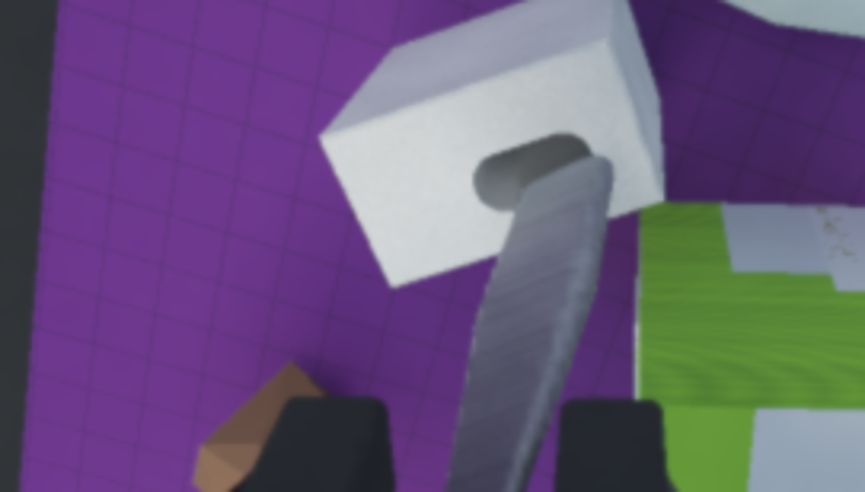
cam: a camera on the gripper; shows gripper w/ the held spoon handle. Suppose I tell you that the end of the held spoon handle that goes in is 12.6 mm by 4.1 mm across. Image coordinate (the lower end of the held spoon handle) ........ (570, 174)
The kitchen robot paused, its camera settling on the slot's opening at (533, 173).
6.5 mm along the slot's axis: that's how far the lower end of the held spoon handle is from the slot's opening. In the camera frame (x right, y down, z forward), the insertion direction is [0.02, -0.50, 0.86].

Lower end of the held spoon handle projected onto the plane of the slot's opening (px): (573, 158)
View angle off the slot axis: 19.5 deg
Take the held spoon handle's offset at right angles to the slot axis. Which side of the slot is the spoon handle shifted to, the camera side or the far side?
The camera side, 3.2 mm.
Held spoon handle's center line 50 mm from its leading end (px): (521, 357)
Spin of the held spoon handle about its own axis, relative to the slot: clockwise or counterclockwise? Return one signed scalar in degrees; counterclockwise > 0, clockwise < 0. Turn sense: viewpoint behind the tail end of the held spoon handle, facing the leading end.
6.2
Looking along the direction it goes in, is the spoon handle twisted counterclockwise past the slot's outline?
Yes.
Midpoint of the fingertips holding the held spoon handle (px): (477, 446)
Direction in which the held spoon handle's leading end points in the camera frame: [0.05, -0.50, 0.87]
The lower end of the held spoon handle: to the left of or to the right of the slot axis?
Right
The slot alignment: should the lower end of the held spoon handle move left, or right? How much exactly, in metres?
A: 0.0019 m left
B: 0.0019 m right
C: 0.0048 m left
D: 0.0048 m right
C
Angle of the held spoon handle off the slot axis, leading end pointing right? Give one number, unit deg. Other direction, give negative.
2.0
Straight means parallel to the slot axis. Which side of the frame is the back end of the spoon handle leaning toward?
Left
